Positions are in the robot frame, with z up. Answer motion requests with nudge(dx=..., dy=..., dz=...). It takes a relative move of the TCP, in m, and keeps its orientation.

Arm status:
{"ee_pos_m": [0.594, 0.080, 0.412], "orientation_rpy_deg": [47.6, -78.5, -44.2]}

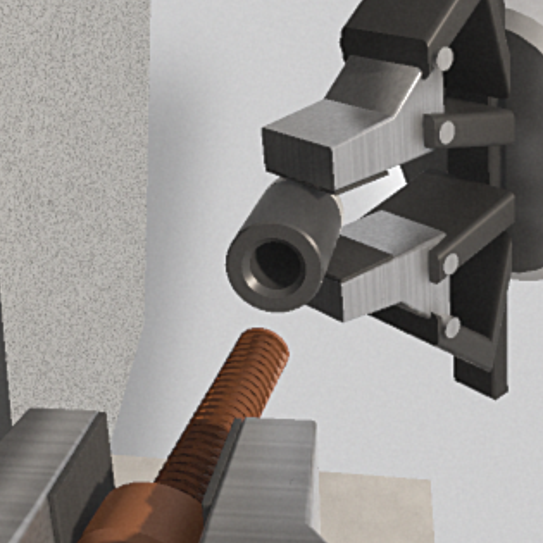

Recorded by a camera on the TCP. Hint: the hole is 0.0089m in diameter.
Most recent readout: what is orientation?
[47.6, -78.5, -44.2]

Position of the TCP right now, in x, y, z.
[0.594, 0.080, 0.412]

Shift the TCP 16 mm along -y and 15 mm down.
nudge(dx=0.000, dy=-0.016, dz=-0.015)
